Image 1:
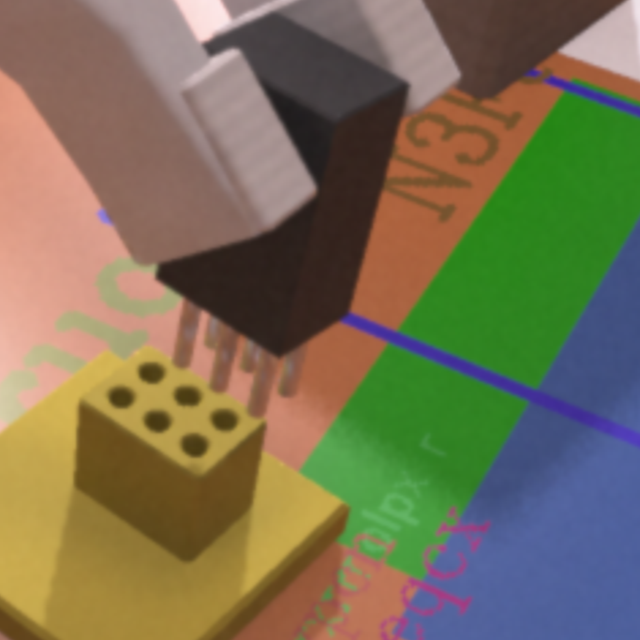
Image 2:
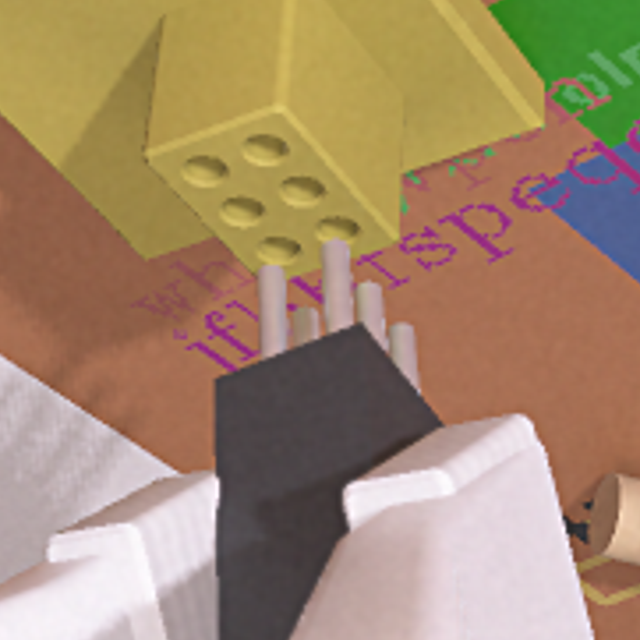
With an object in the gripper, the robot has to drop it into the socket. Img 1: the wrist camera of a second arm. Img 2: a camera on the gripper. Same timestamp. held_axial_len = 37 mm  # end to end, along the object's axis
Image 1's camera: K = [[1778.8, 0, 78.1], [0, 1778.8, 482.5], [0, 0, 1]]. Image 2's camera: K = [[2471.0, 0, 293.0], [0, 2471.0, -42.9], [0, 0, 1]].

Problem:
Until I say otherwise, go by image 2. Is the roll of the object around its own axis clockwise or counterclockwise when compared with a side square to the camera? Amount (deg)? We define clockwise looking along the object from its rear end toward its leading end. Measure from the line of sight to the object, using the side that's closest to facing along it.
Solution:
25 degrees counterclockwise
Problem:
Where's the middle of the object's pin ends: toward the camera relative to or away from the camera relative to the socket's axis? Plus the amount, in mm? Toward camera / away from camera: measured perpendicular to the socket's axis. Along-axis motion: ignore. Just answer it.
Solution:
2.9 mm away
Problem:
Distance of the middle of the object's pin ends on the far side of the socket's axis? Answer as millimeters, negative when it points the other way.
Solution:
2.9
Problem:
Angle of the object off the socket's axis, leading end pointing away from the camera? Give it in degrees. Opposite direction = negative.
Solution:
5
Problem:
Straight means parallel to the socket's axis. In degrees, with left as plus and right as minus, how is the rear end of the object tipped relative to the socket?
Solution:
-5°
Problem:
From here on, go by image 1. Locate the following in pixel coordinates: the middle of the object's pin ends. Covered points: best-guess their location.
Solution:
(233, 377)
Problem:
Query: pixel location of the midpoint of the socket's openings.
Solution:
(173, 408)
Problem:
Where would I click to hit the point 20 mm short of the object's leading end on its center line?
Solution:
(269, 216)
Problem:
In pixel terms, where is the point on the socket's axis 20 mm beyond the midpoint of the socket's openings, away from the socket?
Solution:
(189, 268)
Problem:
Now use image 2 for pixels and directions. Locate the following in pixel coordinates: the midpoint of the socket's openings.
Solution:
(272, 202)
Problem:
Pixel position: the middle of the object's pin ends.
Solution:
(336, 303)
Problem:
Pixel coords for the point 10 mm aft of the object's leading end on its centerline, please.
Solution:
(343, 413)
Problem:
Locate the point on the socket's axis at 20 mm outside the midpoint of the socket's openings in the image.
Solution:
(251, 434)
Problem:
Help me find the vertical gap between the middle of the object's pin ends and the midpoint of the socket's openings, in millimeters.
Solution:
6.5
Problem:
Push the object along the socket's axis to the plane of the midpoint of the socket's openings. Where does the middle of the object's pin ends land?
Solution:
(340, 232)
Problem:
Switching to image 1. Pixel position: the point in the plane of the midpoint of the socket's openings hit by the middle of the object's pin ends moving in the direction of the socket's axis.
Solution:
(227, 420)
